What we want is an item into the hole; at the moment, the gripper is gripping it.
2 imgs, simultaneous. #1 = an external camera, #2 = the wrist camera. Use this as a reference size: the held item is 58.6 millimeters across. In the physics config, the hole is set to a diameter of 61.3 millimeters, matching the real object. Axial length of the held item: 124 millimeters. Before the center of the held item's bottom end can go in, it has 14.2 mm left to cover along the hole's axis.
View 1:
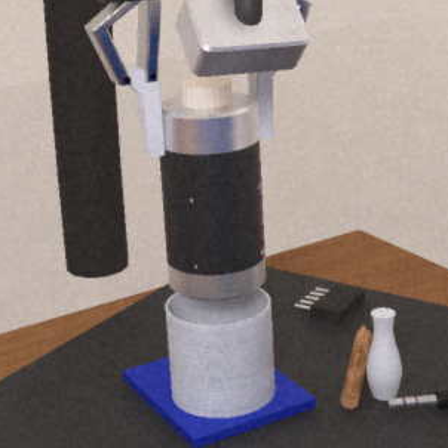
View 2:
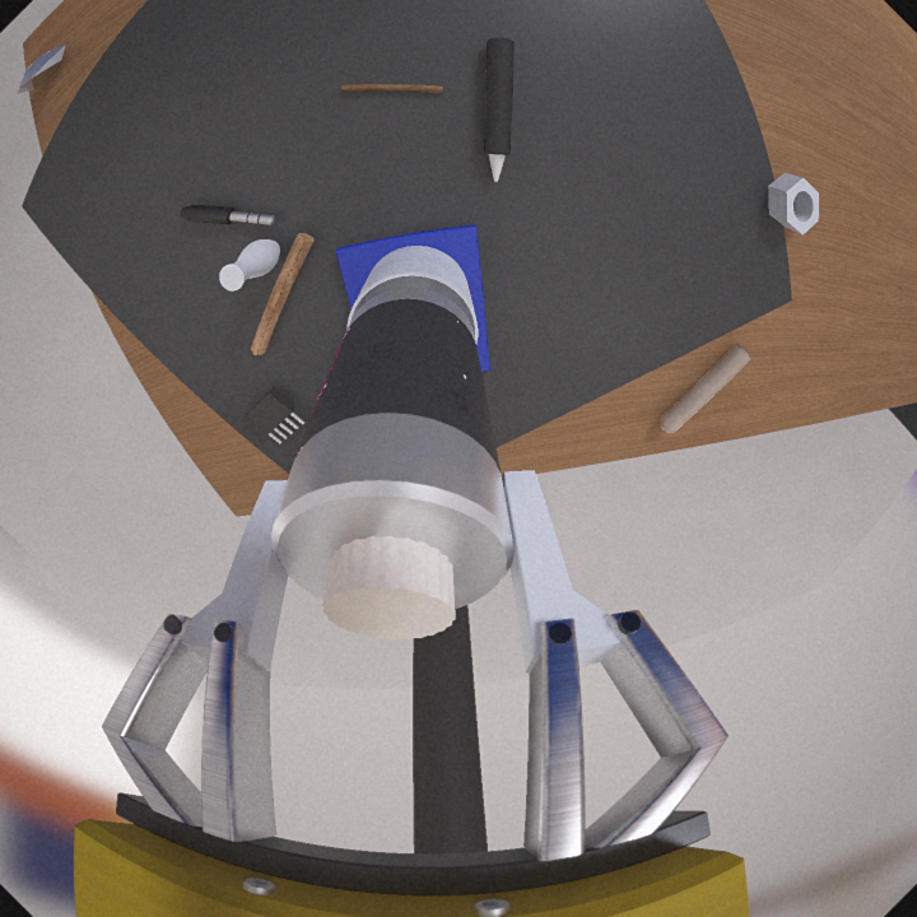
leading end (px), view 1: [217, 281]
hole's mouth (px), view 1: [218, 302]
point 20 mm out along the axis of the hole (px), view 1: [216, 272]
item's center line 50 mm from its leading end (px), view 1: [212, 203]
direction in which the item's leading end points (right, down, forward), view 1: [0.05, 0.96, 0.28]
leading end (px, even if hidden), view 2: [410, 346]
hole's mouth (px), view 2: [412, 335]
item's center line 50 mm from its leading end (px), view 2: [403, 412]
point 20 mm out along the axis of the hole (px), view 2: [409, 355]
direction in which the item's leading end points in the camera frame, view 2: [-0.05, -0.69, 0.73]
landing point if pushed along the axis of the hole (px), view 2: [411, 333]
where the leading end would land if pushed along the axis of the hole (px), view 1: [218, 303]

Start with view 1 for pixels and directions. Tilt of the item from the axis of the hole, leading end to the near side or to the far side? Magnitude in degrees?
0 degrees

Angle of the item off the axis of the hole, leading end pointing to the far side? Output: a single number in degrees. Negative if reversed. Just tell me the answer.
0

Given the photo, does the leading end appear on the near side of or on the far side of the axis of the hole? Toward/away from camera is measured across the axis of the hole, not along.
near side

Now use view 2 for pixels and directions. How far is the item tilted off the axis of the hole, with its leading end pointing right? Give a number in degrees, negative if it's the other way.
0
